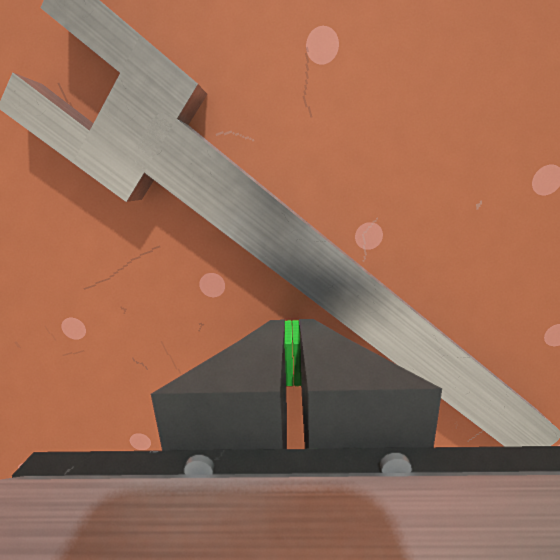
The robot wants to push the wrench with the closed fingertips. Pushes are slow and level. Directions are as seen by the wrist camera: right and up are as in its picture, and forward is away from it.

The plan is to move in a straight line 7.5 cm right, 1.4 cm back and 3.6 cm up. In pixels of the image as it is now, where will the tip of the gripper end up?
(524, 237)

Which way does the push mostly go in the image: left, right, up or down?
right

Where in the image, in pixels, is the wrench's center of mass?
(310, 260)

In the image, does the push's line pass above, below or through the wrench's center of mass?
Below it

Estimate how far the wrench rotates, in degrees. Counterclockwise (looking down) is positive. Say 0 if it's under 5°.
32
